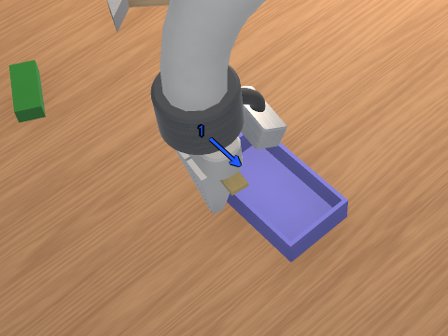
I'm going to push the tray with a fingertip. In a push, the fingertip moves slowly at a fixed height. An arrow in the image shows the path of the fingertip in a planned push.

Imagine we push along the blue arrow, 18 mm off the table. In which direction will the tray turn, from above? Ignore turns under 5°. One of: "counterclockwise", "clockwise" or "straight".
straight
